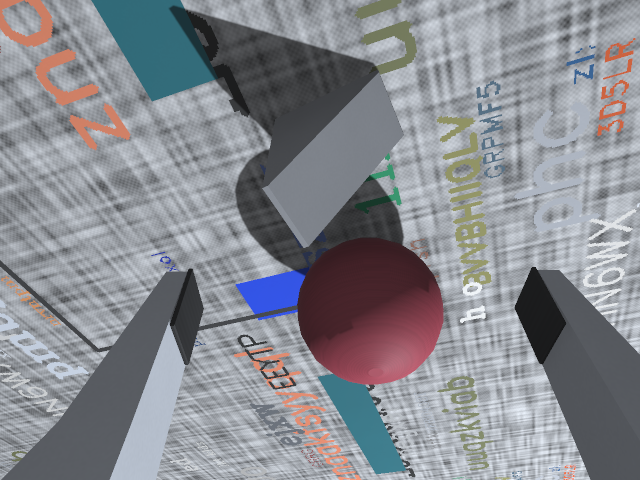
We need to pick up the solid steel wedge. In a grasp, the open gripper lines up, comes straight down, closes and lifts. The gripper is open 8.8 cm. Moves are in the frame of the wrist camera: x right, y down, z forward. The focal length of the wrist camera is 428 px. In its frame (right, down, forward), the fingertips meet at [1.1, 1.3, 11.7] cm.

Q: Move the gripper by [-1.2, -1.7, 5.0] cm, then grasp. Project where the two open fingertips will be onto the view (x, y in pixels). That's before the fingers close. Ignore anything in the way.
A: [203, 231] and [429, 229]

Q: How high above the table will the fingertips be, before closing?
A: 3.2 cm

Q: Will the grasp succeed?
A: No.

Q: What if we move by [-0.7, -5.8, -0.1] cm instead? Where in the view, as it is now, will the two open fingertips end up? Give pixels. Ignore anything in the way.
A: [171, 75] and [497, 73]

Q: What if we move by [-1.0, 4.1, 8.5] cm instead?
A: [229, 356] and [416, 355]

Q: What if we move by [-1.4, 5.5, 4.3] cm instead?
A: [194, 421] and [430, 421]

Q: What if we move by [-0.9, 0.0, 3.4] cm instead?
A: [199, 278] and [449, 276]

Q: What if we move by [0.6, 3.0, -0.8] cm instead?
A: [211, 410] and [559, 409]

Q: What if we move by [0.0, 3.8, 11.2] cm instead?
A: [257, 336] and [423, 336]

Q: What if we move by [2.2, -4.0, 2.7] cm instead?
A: [287, 162] and [550, 160]

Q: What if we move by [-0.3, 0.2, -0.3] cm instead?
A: [185, 295] and [515, 294]
